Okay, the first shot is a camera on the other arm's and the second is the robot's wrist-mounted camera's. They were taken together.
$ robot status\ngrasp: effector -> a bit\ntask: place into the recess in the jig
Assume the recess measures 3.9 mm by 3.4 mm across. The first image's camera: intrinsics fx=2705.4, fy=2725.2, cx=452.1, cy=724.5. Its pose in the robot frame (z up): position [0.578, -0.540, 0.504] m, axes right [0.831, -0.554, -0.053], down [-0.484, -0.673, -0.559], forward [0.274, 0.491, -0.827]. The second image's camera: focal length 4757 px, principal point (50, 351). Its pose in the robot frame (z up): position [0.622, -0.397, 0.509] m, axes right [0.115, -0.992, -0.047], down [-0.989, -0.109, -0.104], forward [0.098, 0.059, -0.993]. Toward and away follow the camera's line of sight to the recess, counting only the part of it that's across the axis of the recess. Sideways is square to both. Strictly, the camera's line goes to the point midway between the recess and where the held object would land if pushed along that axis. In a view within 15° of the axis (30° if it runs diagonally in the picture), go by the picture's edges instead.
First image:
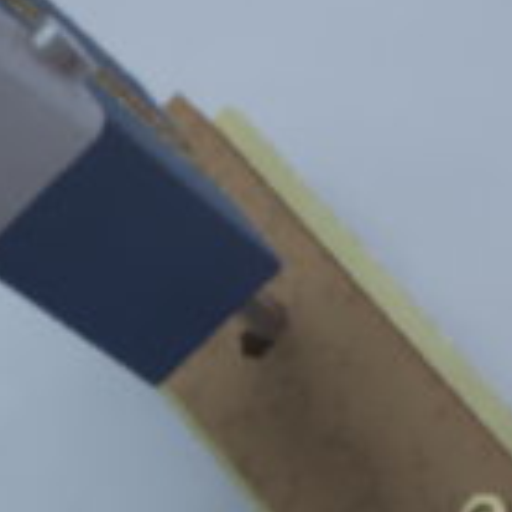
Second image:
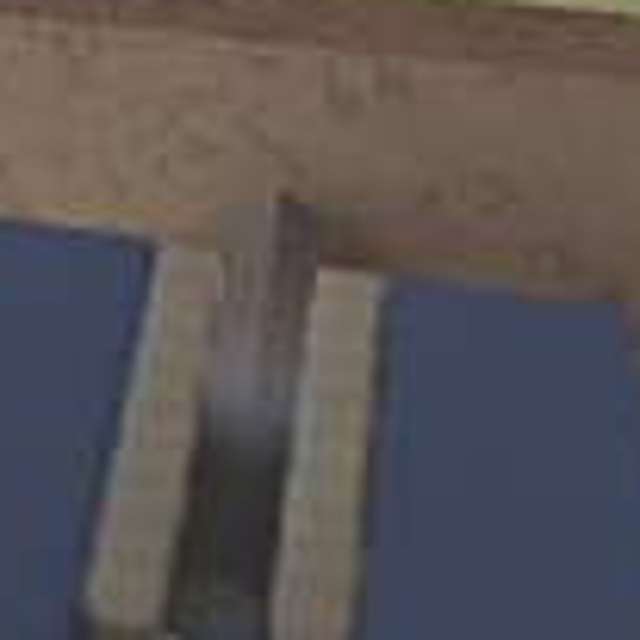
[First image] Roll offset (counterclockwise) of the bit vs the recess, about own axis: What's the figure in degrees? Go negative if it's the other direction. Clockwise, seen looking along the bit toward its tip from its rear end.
-2.4

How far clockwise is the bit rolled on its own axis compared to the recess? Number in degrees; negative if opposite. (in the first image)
2.4

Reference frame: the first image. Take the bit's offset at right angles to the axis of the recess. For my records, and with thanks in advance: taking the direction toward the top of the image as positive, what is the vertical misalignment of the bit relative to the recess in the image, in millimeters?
+1.9 mm

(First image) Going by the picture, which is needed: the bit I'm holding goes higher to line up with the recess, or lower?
lower
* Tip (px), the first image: (273, 323)
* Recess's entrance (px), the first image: (257, 339)
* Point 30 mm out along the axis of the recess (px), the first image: (64, 183)
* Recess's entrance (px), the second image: (268, 276)
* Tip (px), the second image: (275, 230)
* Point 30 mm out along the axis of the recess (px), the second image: (218, 604)
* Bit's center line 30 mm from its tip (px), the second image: (227, 551)
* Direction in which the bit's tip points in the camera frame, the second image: [0.09, -0.36, 0.93]
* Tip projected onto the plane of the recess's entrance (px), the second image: (276, 228)
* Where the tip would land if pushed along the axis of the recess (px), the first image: (274, 323)

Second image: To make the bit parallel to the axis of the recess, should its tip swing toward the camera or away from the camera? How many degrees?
0.0°
